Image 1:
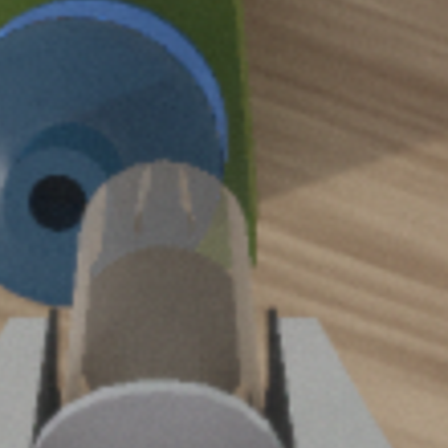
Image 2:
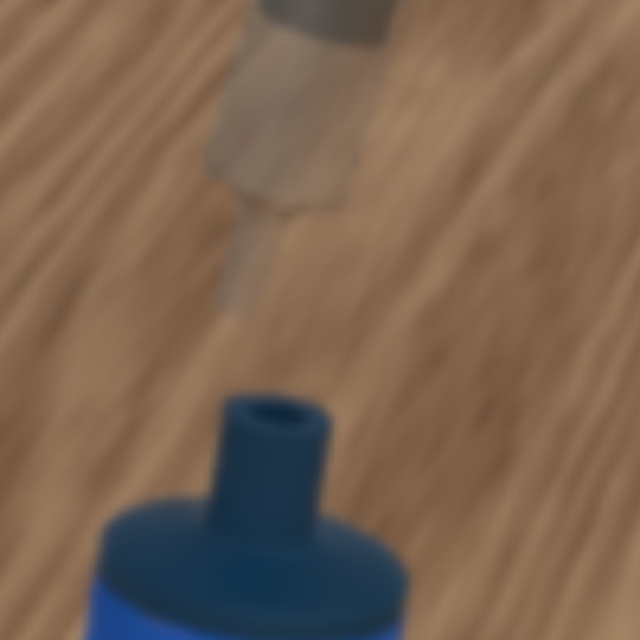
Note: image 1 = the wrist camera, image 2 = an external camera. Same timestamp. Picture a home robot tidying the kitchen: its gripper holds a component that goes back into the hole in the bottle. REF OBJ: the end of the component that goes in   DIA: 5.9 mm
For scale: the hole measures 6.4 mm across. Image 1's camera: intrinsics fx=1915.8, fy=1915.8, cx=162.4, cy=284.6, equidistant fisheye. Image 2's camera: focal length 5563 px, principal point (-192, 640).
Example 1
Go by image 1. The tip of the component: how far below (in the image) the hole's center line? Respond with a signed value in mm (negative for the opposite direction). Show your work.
Tip at (163, 180), hole at (57, 203)
Gap along the axis ≈ 7.2 mm
Pushed straight in, it lands at (167, 165)
Its miss has a component of 39.1 px up in the image
Scale that way ≈ 8.98 px/mm
Offset = 39.1 / 8.98 = 4.4 mm
So: -4.4
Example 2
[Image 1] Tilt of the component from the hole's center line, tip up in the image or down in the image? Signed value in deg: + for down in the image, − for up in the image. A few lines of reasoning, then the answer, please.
Tip at (163, 180)
50 mm back along its center line: (163, 411)
If it were straight, that would be at (127, 326)
The difference has a component of 86.5 px down in the image
At about 11.84 px/mm, that's 86.5 / 11.84 = 7.3 mm
Its tail end leans asin(7.3 / 50) = 8° that way, so its tip points up in the image
So: -8
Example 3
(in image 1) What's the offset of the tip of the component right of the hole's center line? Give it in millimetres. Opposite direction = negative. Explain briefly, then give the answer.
Tip at (163, 180), hole at (57, 203)
Gap along the axis ≈ 7.2 mm
Pushed straight in, it lands at (167, 165)
Its miss has a component of 110.6 px right
Scale that way ≈ 9.2 px/mm
Offset = 110.6 / 9.2 = 12.0 mm
So: 12.0
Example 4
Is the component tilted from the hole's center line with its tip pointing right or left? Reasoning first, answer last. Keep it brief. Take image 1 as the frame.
Tip at (163, 180)
50 mm back along its center line: (163, 411)
If it were straight, that would be at (127, 326)
The difference has a component of 35.1 px right
At about 12.51 px/mm, that's 35.1 / 12.51 = 2.8 mm
Its tail end leans asin(2.8 / 50) = 3° that way, so its tip points left
So: left
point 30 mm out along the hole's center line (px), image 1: (22, 280)
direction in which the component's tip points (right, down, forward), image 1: [0.00, -0.42, 0.91]
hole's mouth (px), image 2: (278, 413)
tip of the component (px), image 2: (235, 310)
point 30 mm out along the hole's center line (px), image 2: (320, 155)
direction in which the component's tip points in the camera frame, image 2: [-0.26, 0.91, 0.33]
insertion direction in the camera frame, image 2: [-0.12, 0.91, 0.40]
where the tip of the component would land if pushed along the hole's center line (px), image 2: (225, 370)
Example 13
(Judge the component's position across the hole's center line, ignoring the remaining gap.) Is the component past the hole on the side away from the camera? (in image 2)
Yes
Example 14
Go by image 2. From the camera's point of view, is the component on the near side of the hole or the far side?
The far side.
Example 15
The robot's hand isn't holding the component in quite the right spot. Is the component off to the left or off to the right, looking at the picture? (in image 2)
It's off to the left.
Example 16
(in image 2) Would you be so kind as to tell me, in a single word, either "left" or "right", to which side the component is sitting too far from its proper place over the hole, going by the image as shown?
left
